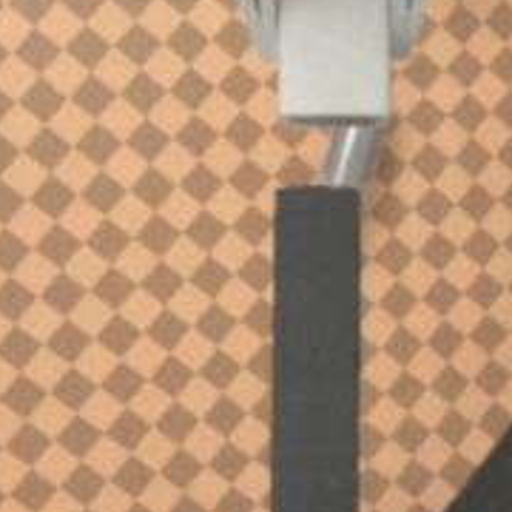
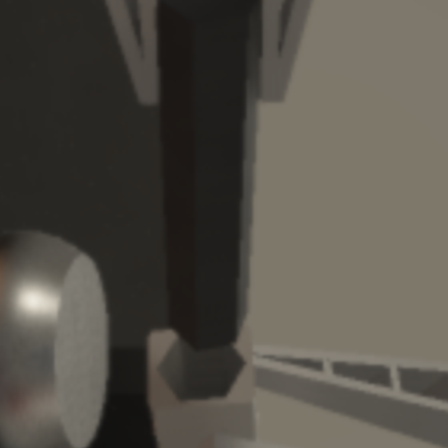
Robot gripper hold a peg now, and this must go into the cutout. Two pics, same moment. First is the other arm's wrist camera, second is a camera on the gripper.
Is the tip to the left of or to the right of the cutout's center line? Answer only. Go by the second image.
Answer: Right

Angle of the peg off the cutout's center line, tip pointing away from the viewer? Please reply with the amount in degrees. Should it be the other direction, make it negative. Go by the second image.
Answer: 0

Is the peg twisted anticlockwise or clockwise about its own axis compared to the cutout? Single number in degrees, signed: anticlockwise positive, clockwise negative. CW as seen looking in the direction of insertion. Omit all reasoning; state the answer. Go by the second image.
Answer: 11

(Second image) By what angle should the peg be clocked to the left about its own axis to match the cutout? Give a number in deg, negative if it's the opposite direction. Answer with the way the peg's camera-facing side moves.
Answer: 11

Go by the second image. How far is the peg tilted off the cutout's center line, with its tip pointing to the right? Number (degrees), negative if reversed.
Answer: -4

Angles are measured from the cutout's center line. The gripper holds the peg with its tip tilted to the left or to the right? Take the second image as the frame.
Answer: The tip is tilted to the left.

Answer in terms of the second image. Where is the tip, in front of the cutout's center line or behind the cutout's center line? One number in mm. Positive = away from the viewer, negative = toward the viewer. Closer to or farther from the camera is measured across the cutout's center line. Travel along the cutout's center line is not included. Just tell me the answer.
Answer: 2.3

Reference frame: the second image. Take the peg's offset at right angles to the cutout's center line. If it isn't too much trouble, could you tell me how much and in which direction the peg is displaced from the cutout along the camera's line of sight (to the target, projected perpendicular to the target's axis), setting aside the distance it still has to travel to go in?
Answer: 2.3 mm away from the camera
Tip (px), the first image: (318, 190)
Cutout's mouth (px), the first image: (333, 121)
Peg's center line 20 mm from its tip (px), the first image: (317, 316)
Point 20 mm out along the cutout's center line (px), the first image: (334, 244)
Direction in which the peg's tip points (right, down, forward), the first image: [0.00, -0.99, 0.11]
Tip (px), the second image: (208, 319)
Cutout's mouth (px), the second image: (201, 365)
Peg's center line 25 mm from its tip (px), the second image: (208, 230)
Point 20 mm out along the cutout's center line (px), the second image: (193, 303)
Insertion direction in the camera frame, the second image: [0.01, 0.62, 0.79]
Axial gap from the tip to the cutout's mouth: 11.3 mm
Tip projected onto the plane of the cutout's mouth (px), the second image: (212, 353)
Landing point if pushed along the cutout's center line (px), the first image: (318, 119)
